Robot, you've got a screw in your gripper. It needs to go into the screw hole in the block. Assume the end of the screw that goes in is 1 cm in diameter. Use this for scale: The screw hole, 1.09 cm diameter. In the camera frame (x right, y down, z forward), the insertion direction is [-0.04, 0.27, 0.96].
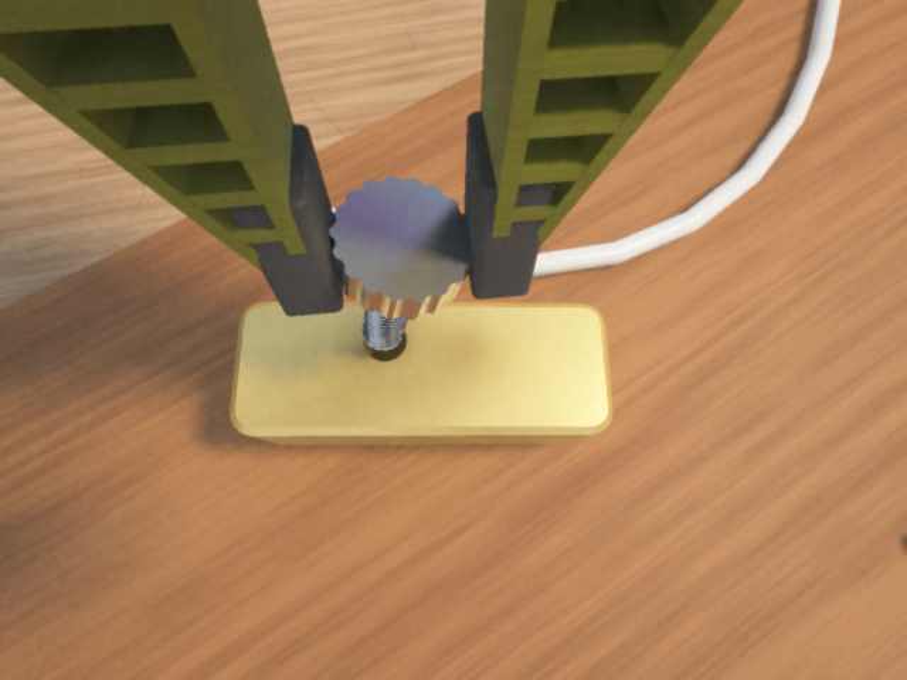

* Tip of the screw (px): (382,331)
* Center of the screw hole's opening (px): (385,340)
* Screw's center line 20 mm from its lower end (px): (391,294)
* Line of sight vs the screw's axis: 23 degrees
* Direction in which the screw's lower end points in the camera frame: [-0.21, 0.36, 0.91]
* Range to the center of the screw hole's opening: 12.9 cm
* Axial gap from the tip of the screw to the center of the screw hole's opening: 6.0 mm
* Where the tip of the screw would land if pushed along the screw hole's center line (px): (384,338)
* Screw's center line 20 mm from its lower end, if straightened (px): (373,302)

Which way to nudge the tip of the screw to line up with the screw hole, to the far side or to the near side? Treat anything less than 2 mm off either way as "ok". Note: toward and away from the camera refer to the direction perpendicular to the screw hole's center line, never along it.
ok

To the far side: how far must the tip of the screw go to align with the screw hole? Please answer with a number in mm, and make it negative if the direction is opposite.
-0.4

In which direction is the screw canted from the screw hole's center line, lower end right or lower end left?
Left

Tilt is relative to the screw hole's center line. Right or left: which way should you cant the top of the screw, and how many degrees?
Left, 12 degrees

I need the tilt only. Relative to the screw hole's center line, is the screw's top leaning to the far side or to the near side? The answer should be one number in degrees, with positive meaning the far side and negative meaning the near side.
2

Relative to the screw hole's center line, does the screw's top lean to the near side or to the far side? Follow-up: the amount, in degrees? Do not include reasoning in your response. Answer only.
2 degrees to the far side
